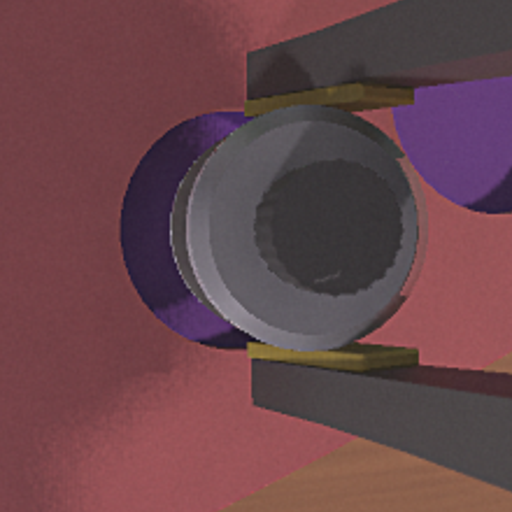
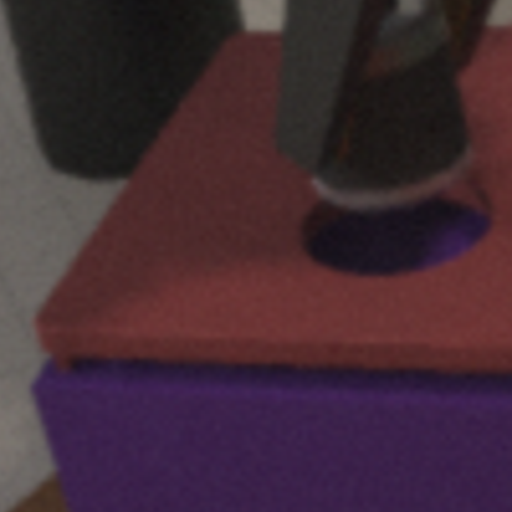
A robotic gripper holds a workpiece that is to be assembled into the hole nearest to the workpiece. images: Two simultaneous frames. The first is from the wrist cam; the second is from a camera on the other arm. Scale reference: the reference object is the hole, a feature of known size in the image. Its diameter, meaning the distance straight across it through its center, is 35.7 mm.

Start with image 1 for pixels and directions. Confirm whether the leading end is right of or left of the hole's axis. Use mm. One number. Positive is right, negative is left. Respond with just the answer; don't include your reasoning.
2
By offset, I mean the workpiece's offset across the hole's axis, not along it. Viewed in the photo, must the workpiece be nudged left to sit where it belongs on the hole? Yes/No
Yes
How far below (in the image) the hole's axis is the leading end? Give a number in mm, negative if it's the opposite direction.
0
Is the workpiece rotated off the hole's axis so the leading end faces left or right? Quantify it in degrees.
Right, 5°
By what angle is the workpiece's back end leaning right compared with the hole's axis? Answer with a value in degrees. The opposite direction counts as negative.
-5
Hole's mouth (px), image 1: (240, 229)
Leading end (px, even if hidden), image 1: (269, 228)
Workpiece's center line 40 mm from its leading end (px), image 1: (329, 227)
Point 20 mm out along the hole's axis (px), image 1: (274, 228)
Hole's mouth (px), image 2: (395, 221)
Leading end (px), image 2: (397, 178)
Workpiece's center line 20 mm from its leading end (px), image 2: (373, 76)
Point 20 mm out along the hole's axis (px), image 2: (380, 124)
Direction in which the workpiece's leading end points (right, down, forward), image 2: [0.22, 0.86, 0.47]
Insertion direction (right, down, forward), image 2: [0.15, 0.84, 0.52]
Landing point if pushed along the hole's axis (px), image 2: (403, 224)
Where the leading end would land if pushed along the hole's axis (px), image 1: (253, 229)
